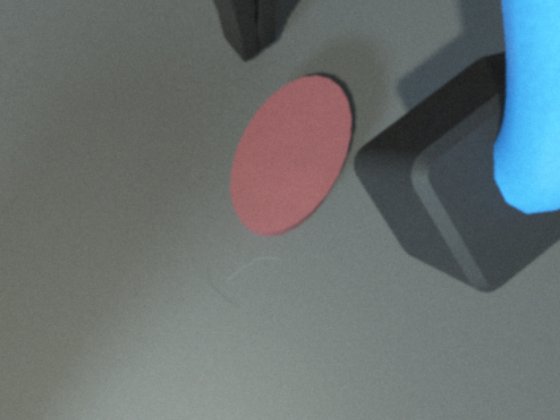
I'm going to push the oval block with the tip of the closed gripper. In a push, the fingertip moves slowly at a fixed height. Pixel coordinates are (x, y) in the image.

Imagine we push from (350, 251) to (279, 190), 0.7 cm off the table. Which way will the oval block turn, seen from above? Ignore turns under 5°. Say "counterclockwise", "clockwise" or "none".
clockwise
